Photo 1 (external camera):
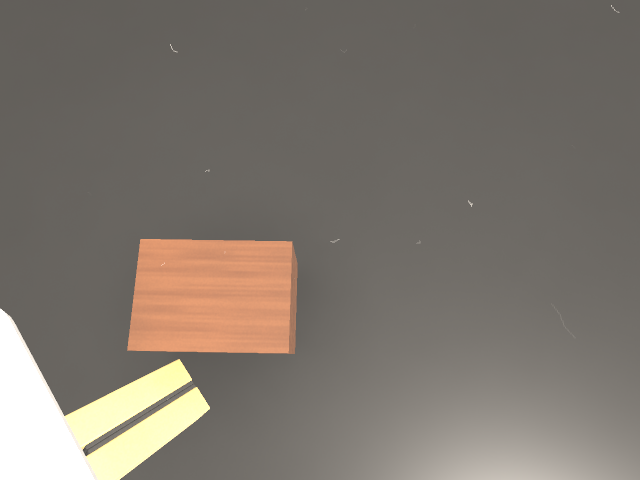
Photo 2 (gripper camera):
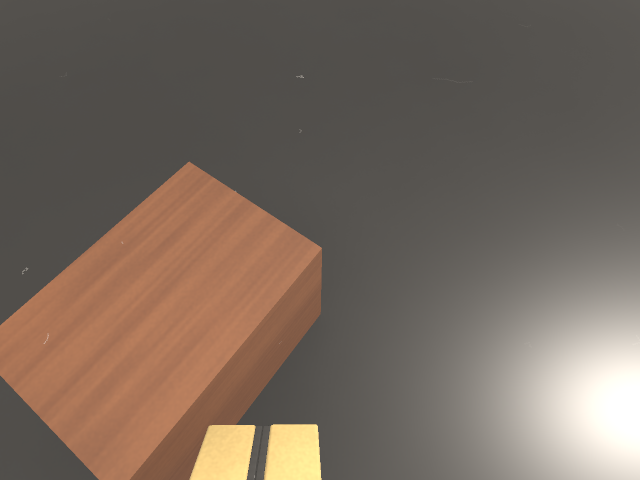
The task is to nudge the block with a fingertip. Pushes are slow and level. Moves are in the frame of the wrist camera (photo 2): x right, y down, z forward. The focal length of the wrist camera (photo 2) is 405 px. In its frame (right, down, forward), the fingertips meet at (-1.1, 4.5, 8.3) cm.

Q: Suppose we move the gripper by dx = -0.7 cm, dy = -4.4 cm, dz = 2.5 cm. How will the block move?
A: It slides, and turns counterclockwise by about 35° (seen from above).

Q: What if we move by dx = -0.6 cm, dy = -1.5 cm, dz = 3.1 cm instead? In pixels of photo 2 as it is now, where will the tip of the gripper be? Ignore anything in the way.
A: (258, 345)

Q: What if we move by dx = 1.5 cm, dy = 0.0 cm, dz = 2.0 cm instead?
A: (334, 412)
